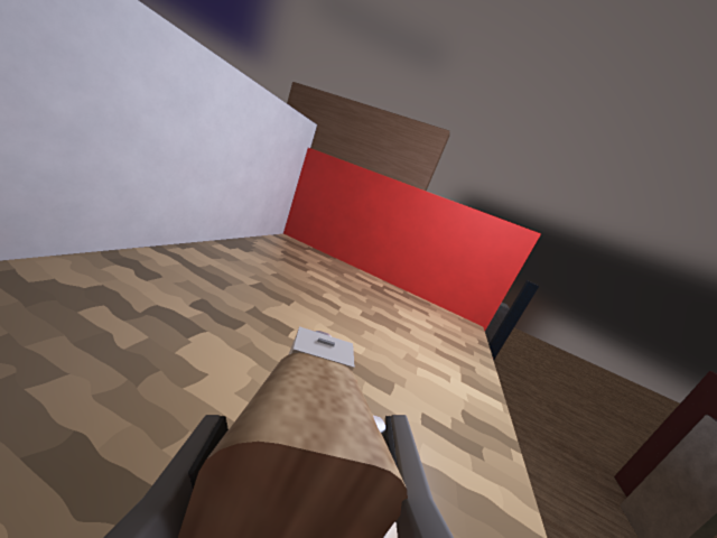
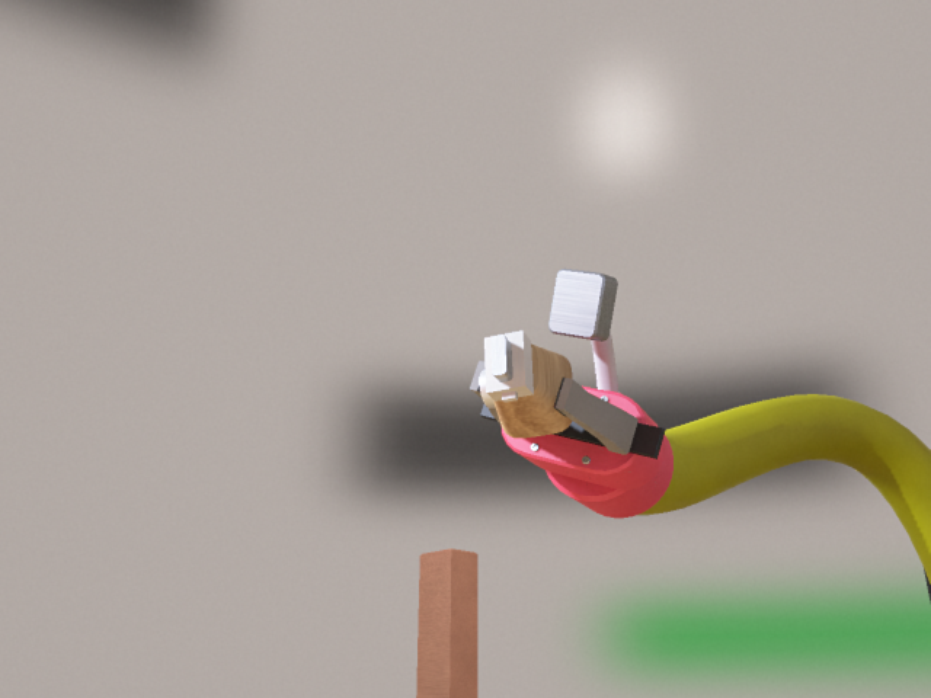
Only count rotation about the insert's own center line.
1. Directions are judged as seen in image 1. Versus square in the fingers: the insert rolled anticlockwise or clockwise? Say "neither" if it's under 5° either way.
Clockwise
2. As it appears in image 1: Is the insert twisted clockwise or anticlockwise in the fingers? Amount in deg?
Clockwise, 22.7°
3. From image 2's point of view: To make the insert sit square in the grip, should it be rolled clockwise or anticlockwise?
Clockwise
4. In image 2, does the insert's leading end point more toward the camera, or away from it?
Toward
